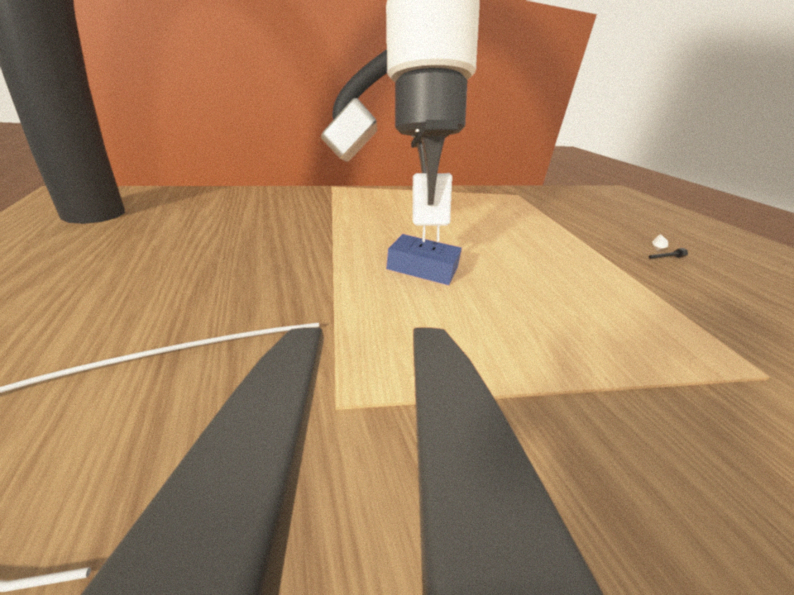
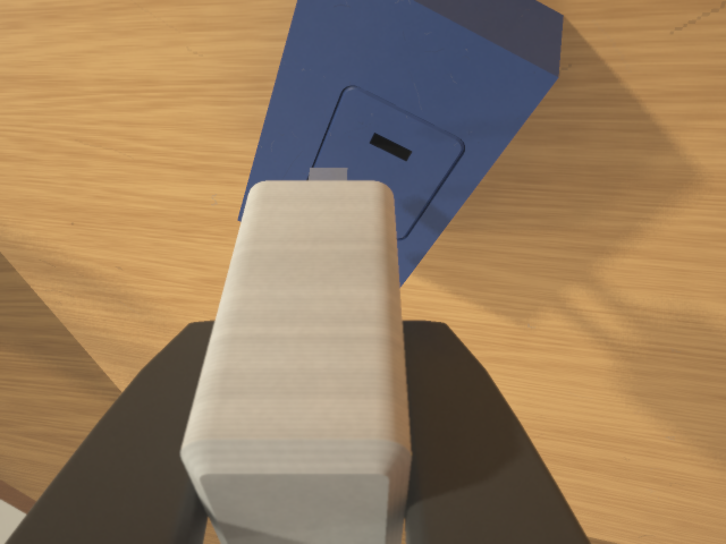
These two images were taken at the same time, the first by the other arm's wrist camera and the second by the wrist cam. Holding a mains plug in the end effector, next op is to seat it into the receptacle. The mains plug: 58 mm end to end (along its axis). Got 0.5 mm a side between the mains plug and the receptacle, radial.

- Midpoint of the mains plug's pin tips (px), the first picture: (430, 241)
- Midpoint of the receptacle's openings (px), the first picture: (427, 247)
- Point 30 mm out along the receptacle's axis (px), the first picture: (432, 216)
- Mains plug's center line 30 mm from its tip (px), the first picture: (431, 207)
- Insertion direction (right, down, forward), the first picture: [-0.09, 0.83, 0.55]
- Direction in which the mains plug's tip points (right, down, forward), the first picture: [0.01, 0.95, 0.31]
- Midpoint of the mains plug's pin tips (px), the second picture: (330, 201)
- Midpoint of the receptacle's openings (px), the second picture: (377, 172)
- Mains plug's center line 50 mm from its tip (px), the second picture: (310, 466)
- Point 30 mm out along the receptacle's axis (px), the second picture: (327, 294)
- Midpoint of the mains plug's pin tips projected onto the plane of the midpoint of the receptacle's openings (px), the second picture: (344, 171)
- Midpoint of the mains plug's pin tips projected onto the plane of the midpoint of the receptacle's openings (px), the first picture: (429, 250)
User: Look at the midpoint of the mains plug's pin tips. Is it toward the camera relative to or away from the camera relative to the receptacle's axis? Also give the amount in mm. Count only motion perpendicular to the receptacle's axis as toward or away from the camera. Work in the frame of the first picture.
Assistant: Toward, 6.1 mm
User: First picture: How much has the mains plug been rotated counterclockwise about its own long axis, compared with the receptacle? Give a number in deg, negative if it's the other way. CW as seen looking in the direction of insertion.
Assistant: +21.7
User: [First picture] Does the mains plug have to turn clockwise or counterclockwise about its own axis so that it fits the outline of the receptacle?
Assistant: Clockwise
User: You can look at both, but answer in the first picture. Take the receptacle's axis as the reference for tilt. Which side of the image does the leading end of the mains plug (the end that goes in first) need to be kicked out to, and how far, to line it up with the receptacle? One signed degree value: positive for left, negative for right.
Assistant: 7.6°
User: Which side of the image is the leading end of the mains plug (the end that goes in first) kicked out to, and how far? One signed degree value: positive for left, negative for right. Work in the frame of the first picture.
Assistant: -7.6°
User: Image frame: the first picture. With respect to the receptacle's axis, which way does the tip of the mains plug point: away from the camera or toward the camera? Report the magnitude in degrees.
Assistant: Toward, 14.3°
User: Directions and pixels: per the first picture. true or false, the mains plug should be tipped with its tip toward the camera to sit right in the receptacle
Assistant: false
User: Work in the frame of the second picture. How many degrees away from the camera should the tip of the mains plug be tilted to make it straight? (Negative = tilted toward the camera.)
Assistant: -10.2°
